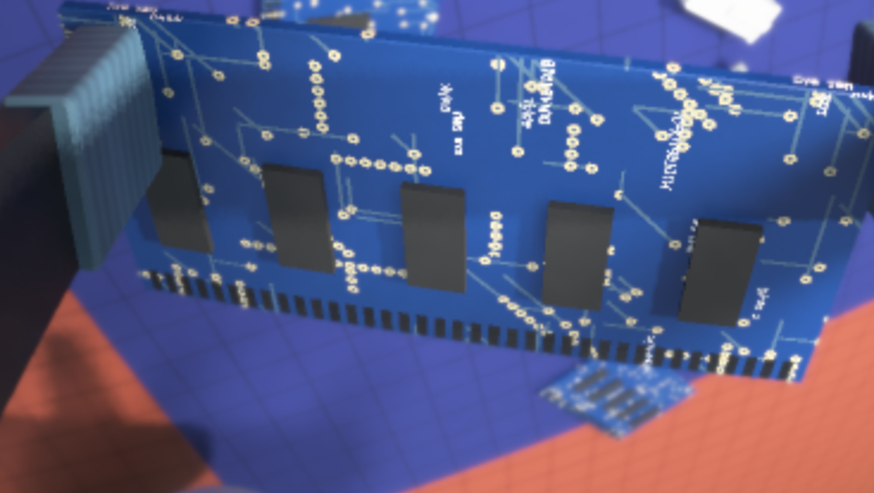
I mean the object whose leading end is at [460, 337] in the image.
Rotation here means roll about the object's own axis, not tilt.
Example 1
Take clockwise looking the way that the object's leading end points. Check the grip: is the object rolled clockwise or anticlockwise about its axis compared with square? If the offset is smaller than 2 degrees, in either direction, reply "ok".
Clockwise

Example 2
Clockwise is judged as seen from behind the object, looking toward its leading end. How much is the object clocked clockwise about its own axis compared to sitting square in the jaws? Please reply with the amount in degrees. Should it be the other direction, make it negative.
10.2

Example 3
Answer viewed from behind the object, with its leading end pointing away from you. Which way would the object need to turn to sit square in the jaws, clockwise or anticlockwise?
Anticlockwise

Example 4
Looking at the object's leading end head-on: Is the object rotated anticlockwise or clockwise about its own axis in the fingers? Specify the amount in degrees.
10.2 degrees anticlockwise
